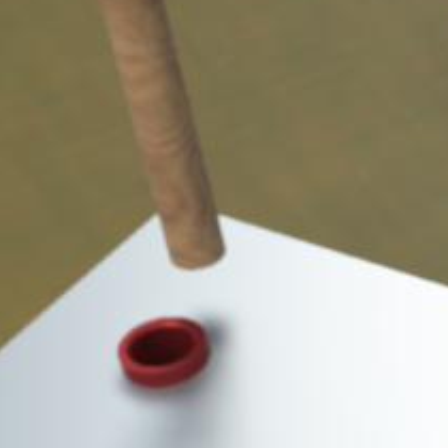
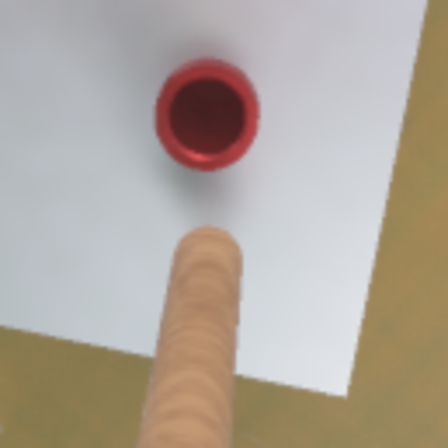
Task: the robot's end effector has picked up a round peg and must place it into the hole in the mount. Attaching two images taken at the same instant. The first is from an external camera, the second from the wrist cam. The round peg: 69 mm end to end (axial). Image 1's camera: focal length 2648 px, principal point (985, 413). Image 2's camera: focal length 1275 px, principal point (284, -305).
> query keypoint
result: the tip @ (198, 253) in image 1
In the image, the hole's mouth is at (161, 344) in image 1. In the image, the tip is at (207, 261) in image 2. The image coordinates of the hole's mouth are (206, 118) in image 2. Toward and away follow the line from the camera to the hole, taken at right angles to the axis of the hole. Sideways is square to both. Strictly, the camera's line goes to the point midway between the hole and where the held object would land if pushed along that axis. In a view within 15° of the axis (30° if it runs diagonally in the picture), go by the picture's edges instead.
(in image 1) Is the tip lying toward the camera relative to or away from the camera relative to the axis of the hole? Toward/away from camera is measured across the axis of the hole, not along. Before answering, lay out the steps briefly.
Image 1: tip at (198, 253), hole at (161, 344)
Image 2: tip at (207, 261), hole at (206, 118)
Let g be the gap along the axis, d the offset away from image 1's camera, and s the offset to the right in image 1
s ≈ 9.0 mm
In image 1 it looks 12.2 mm out along the axis: 0.79 g + 0.62 d - 0.01 s = 12.2
In image 2 it looks 3.3 mm across the axis (right is positive): 0.73 d - 0.68 s = 3.3
Solving: g = 5.4 mm, d = 12.9 mm
So: away

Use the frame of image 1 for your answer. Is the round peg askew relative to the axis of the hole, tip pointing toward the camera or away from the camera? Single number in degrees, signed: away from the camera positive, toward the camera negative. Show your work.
If it were straight, the round peg would be seen about 54° from end-on
It's seen about 55° from end-on
Its rear end leans 55 - 54 = 1° away from the camera, so its tip points toward the camera
So: -1
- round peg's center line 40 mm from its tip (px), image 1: (141, 36)
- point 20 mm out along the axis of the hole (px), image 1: (131, 242)
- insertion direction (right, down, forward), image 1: [0.02, 0.74, 0.67]
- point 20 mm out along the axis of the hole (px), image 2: (195, 178)
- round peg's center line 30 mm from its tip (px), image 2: (189, 403)
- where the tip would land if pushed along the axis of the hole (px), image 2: (210, 241)
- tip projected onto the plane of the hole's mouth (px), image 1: (205, 280)
